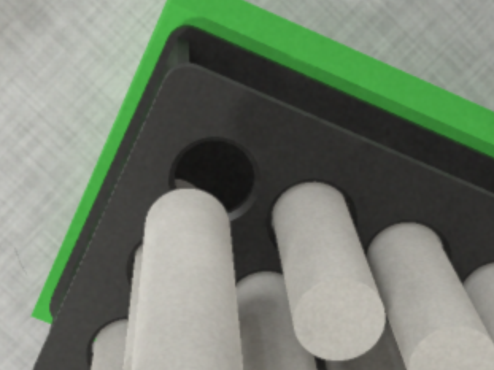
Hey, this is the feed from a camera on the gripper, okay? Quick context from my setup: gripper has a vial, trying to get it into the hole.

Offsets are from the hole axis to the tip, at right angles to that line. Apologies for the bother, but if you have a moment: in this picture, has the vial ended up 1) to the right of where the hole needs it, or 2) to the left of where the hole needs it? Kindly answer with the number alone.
2
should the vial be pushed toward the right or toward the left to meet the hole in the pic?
toward the right
